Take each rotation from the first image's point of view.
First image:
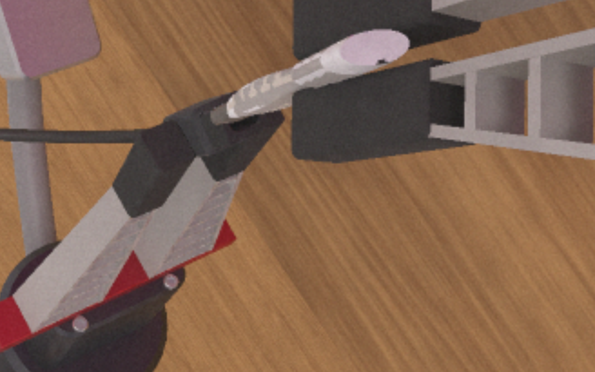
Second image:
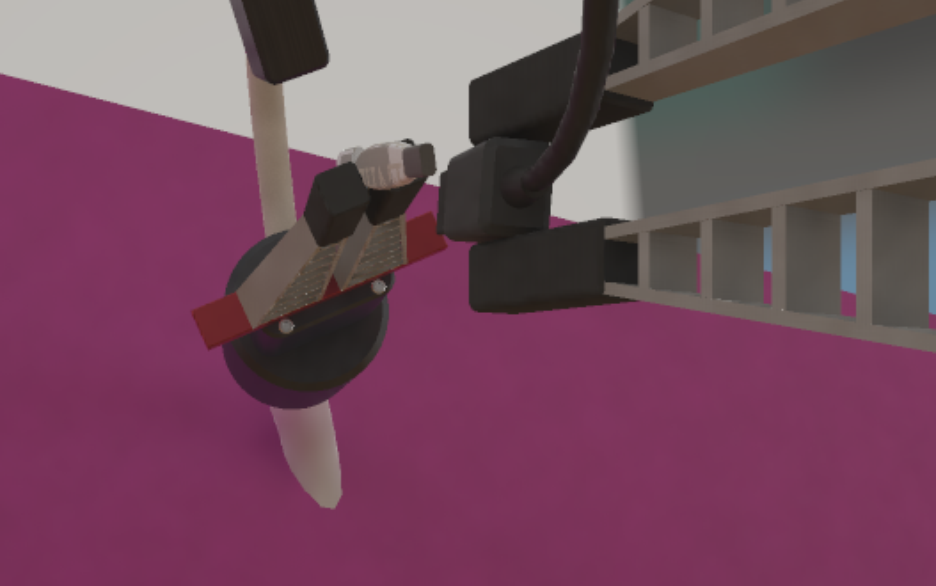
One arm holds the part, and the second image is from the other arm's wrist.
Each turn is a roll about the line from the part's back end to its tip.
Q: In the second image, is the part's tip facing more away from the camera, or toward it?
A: Toward

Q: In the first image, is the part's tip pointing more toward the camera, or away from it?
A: Away

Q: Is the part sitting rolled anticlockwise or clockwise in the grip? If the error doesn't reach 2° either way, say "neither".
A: Anticlockwise

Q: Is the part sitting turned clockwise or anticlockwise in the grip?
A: Anticlockwise
